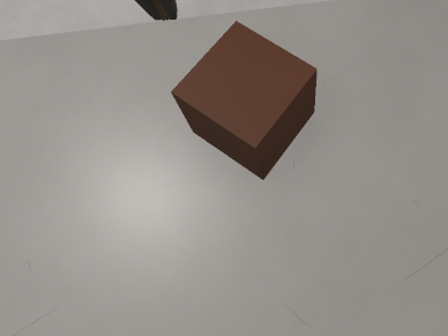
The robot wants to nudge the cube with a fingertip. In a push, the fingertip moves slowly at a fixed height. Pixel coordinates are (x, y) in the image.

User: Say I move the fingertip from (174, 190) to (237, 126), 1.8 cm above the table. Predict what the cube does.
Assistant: It slides along with almost no turn.
